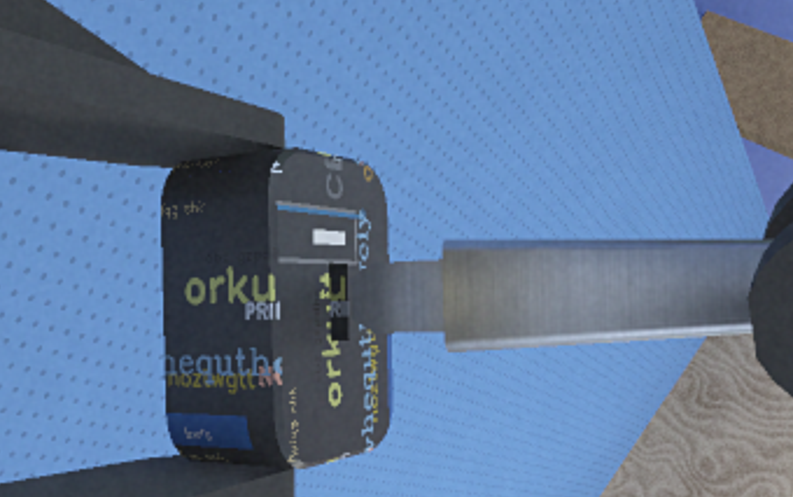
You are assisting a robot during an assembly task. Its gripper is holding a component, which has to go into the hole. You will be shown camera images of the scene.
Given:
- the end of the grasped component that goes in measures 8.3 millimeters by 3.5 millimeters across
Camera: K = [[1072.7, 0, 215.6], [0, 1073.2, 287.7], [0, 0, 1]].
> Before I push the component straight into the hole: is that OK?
Yes. It's lined up and straight, so slide it straight in.

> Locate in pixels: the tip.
(356, 298)

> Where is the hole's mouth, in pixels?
(339, 301)

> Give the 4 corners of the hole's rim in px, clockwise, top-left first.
(328, 262), (347, 263), (349, 340), (330, 341)

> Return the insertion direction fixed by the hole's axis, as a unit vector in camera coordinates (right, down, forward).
[-0.82, 0.03, 0.58]

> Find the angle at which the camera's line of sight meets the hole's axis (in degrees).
61°

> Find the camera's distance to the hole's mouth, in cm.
13.2 cm

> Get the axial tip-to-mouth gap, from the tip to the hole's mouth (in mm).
2.1 mm

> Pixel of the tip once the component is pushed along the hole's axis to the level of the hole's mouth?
(340, 299)

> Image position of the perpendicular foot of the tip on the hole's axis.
(354, 301)

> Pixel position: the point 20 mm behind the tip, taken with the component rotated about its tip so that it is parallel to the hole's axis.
(517, 293)
